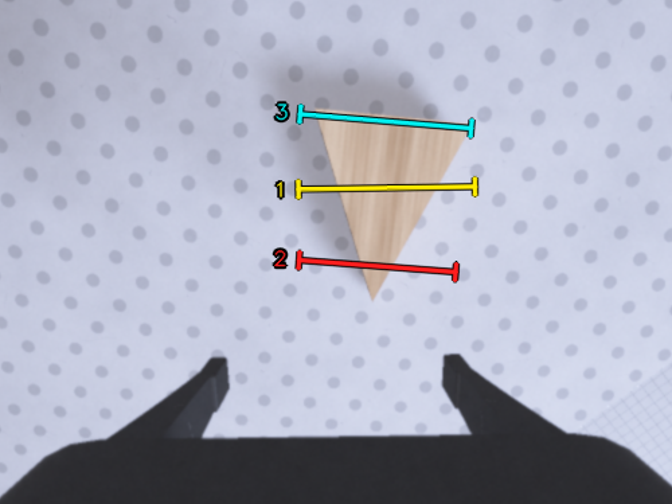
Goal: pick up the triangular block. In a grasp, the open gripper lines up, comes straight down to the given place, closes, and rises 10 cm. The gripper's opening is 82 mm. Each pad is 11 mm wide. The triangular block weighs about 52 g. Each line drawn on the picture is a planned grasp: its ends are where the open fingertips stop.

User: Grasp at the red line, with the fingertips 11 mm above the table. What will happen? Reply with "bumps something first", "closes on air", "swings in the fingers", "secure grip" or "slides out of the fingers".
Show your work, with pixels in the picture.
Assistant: Open fingertips: [299, 260] and [455, 272]
Way in: clear.
The fingers overlap it by 19 mm from their tips.
Width at the pads: 16 mm
Once gripped, the pads press on it about 20° from head-on.
Weight: about 52 g
Center of mass: [382, 183], 41 mm horizontally from the middle of where it's gripped
The pads can hold that.
Answer: secure grip
